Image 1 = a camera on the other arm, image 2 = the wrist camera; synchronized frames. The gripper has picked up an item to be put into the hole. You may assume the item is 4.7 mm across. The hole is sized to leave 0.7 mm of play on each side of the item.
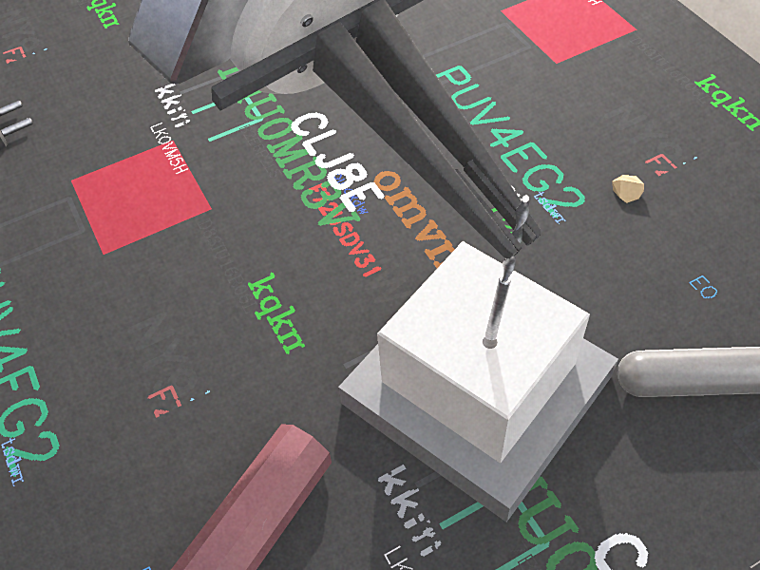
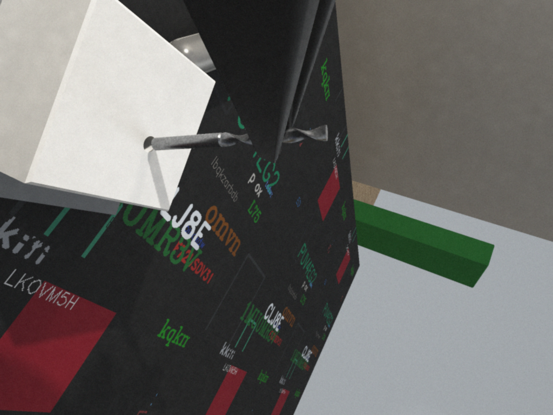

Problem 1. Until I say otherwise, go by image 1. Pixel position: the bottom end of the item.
(490, 337)
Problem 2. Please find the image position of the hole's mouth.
(489, 342)
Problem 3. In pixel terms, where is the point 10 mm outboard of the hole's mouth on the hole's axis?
(491, 328)
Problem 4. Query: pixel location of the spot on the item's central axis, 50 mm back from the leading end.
(516, 236)
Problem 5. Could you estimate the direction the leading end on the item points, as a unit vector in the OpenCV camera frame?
[-0.10, 0.77, 0.63]
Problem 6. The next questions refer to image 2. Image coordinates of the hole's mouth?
(149, 144)
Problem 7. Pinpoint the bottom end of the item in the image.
(154, 144)
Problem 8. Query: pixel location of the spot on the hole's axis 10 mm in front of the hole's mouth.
(169, 151)
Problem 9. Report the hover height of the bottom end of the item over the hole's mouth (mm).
3 mm
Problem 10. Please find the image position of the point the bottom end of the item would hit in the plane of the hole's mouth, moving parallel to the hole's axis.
(149, 142)
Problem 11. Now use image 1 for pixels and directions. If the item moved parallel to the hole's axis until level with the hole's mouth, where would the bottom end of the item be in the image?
(490, 340)
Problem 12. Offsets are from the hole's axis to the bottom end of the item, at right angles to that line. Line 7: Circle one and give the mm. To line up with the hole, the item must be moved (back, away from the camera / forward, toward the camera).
Forward, toward the camera, 1 mm
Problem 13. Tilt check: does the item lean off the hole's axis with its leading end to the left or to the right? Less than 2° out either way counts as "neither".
left
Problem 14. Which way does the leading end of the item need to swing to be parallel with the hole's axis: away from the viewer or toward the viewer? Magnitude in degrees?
away, 16.4°
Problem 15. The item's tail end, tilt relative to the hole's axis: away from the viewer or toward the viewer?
away
